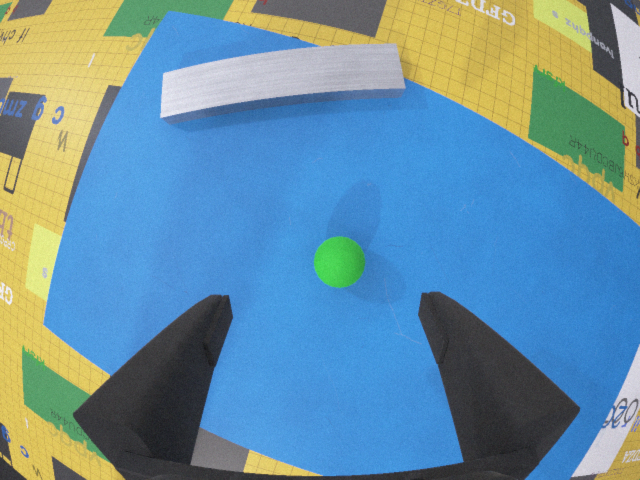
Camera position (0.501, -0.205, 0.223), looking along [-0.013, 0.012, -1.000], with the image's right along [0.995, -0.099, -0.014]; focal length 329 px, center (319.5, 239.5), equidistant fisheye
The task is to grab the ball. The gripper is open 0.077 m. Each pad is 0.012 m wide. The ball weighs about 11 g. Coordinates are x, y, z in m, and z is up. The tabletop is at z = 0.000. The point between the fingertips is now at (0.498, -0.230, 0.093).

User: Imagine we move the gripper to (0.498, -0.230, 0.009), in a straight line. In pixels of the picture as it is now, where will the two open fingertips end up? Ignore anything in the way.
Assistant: (266, 282) and (383, 280)

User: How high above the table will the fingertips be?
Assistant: 0.009 m

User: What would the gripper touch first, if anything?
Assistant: Nothing

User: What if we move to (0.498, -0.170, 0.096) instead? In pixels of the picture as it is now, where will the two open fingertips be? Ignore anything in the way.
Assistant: (217, 160) and (406, 156)

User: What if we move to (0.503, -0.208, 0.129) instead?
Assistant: (203, 256) and (459, 252)
